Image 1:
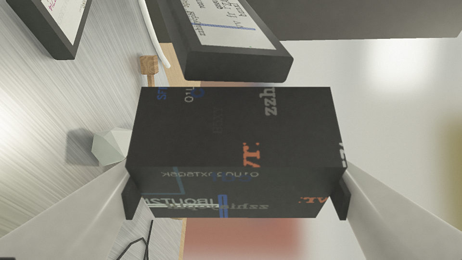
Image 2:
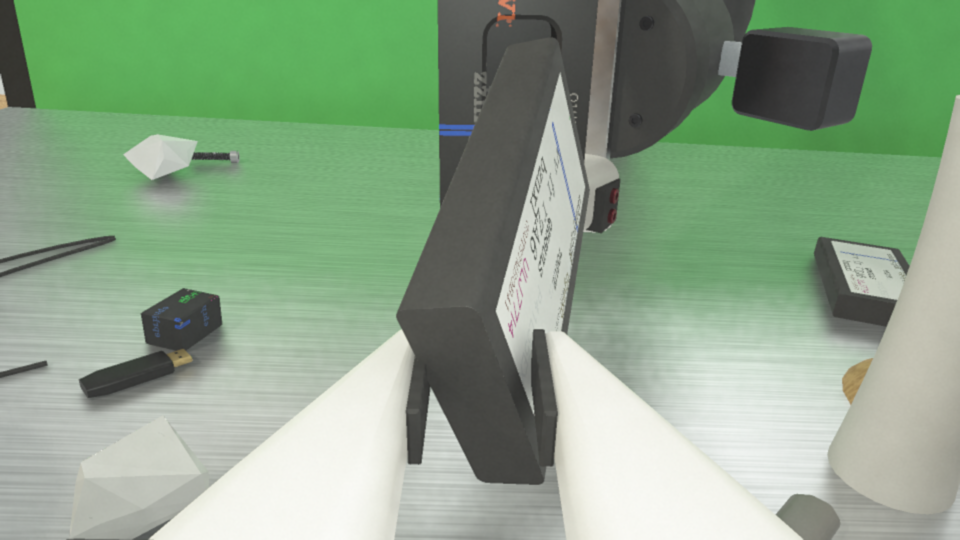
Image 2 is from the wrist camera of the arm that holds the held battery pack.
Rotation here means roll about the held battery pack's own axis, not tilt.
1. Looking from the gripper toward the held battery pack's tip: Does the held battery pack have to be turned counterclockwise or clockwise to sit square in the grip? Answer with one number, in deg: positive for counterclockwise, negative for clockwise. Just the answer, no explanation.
-17

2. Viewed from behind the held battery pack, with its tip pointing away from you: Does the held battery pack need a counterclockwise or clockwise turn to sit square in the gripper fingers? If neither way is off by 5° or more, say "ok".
Clockwise
